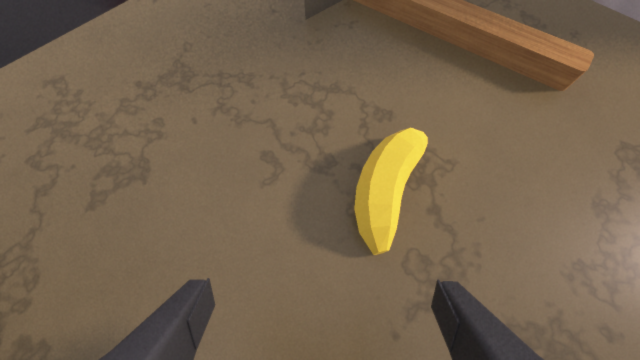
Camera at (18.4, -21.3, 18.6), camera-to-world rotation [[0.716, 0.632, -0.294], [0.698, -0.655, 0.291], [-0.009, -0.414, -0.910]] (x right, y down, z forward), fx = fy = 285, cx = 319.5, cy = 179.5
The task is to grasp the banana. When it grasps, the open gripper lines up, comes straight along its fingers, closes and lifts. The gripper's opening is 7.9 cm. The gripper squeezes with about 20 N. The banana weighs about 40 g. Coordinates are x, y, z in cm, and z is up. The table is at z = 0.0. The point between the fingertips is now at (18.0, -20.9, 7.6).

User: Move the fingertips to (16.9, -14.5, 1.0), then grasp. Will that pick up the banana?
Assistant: Yes

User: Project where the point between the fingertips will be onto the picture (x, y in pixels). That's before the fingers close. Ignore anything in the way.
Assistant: (378, 209)

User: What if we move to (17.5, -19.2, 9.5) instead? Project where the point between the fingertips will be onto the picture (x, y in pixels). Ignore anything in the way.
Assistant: (348, 235)

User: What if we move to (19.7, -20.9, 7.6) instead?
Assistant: (358, 330)

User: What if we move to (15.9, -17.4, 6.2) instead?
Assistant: (341, 201)

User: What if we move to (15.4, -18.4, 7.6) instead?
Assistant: (318, 198)

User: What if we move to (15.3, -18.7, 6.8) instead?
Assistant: (312, 206)

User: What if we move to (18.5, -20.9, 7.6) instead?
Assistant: (331, 302)
